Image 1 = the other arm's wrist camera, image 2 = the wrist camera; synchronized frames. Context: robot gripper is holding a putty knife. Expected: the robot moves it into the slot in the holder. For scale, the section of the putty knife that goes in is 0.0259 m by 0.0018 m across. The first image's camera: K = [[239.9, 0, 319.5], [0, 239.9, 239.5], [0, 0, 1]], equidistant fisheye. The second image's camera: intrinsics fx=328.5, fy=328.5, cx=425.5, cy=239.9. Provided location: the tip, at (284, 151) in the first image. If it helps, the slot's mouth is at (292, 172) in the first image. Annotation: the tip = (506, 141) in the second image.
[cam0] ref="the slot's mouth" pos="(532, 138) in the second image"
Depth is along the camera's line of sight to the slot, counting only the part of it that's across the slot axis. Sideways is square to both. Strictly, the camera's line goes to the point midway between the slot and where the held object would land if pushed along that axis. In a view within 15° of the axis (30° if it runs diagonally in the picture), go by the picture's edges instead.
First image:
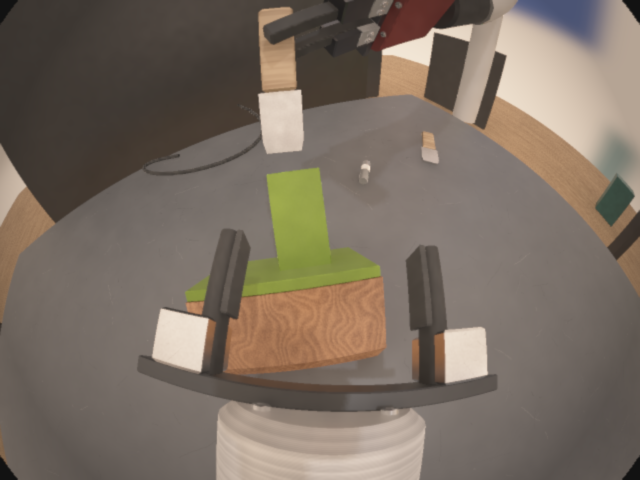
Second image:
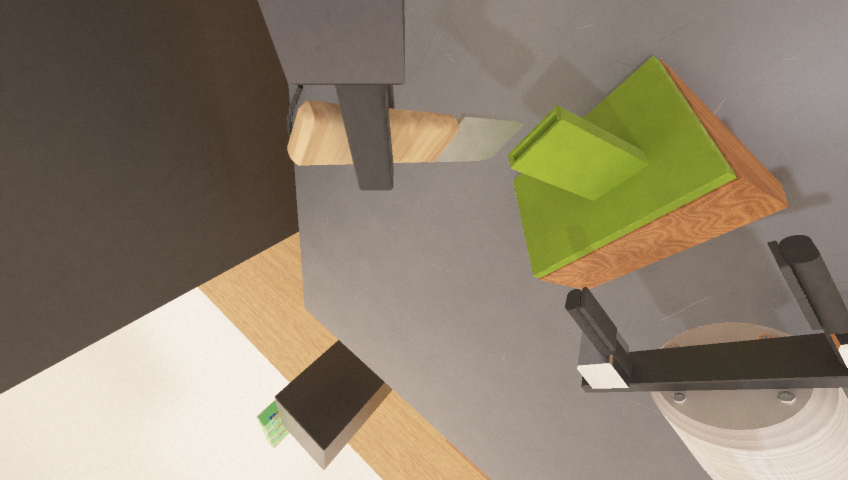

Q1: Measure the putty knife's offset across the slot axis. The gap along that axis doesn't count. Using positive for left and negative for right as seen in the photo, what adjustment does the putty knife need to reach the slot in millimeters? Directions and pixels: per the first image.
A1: -4.0 mm
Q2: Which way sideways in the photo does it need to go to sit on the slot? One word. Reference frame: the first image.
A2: right
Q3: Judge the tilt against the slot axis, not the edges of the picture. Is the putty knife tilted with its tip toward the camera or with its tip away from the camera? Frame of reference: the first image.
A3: It's tilted 26.1° with its tip away from the camera.
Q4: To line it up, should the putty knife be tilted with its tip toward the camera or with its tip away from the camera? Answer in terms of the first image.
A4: Tilt it 26.1° with its tip toward the camera.
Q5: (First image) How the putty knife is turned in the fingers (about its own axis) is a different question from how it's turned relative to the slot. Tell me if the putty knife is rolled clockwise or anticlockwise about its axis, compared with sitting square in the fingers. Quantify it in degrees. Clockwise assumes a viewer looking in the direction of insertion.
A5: Anticlockwise, 0.6°
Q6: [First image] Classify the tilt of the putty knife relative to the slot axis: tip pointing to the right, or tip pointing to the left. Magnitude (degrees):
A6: Left, 2.0°
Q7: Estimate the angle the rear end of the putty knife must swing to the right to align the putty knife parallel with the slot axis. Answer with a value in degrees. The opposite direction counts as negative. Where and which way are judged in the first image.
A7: -2.0
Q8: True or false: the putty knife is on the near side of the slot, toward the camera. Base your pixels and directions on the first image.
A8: True
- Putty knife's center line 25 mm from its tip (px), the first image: (281, 113)
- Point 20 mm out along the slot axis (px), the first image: (289, 143)
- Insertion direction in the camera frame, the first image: [0.13, 0.99, 0.11]
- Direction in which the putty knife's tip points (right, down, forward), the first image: [0.04, 0.85, 0.53]
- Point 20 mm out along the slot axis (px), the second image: (499, 123)
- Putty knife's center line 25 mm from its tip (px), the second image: (469, 140)
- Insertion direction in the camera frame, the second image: [0.88, 0.21, 0.42]
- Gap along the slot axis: 13.3 mm
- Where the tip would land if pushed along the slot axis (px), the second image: (528, 150)
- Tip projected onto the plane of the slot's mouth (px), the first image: (286, 171)
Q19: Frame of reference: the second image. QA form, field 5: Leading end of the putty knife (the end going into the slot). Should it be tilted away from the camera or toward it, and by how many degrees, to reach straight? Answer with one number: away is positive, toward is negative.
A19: -23.6°
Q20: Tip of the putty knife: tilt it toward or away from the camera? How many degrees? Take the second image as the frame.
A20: Toward, 23.6°
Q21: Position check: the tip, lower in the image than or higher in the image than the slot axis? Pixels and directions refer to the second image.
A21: Lower
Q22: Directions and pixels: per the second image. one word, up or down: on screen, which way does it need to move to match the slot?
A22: up
